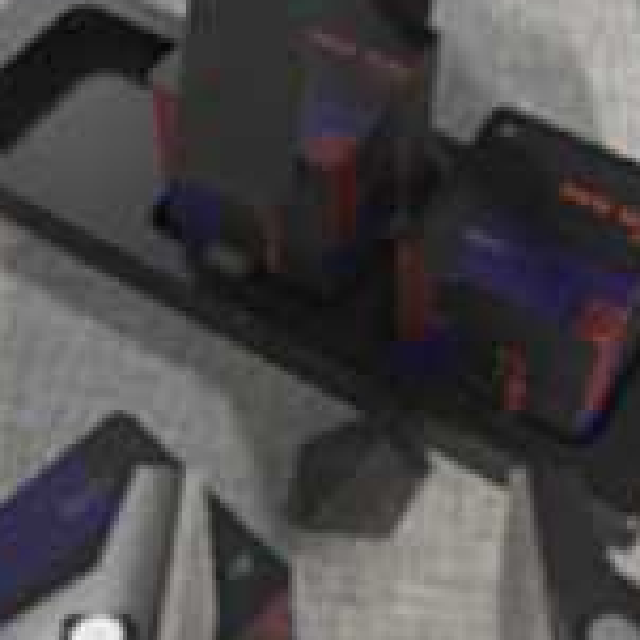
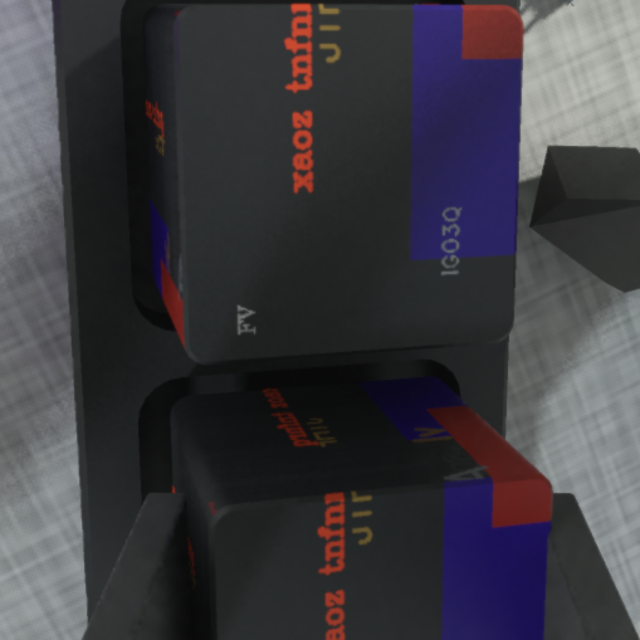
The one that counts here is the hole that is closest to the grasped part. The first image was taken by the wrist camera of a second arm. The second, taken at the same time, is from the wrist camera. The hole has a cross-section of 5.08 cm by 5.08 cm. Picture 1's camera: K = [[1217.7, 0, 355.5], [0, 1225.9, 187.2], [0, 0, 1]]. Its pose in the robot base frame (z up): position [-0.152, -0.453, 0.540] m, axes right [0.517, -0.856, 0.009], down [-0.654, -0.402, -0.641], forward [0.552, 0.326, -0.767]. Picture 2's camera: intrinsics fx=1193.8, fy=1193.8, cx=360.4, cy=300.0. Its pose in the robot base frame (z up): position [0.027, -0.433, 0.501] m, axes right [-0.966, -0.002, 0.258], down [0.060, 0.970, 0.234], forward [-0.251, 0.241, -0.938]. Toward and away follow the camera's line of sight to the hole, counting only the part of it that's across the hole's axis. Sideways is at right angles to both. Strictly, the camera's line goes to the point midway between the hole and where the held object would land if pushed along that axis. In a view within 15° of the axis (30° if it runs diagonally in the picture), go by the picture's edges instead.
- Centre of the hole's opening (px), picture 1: (296, 193)
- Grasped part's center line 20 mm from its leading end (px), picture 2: (344, 573)
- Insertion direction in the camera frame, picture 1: [-0.01, 0.64, 0.77]
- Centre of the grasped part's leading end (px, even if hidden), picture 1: (302, 192)
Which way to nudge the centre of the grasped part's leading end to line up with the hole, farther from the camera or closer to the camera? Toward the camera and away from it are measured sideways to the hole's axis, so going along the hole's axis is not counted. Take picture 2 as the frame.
Farther
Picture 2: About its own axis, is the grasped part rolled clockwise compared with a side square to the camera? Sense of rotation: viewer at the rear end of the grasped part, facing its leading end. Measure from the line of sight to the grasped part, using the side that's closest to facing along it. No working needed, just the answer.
Yes
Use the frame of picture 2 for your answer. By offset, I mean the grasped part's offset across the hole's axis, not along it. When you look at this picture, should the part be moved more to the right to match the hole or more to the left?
left
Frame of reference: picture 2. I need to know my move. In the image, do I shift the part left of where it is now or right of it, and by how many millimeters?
Left of it, 1 mm
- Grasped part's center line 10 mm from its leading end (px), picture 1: (300, 162)
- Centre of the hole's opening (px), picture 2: (305, 521)
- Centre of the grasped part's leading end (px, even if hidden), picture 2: (312, 515)
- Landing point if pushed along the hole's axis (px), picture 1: (302, 198)
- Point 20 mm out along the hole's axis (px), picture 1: (294, 132)
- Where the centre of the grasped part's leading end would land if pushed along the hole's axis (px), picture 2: (309, 510)
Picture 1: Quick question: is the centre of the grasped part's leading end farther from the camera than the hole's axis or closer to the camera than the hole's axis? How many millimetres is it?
2 mm closer
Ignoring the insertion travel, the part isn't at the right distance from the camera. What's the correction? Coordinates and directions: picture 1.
Move it farther from the camera.
